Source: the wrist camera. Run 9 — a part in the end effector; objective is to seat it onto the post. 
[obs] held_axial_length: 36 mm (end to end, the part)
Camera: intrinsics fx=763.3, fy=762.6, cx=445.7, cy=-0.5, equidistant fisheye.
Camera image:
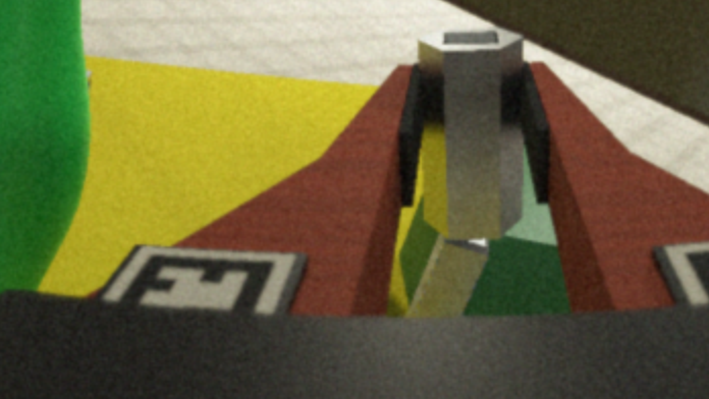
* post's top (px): [468, 232]
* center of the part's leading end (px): [473, 220]
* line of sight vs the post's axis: 63.6°
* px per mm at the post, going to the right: 5.0
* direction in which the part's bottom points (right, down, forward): [0.02, 0.98, 0.19]
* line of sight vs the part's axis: 62.5°
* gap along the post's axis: 4.6 mm
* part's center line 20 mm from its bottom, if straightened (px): [510, 129]
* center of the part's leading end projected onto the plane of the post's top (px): [465, 239]
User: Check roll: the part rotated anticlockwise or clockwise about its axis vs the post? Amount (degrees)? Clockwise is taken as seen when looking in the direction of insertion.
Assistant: 0.0°
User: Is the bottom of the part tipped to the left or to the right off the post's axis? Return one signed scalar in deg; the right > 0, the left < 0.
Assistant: 20.4
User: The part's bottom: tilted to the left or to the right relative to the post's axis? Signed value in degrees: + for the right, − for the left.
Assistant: 20.4
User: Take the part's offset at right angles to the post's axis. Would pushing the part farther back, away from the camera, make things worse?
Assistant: No
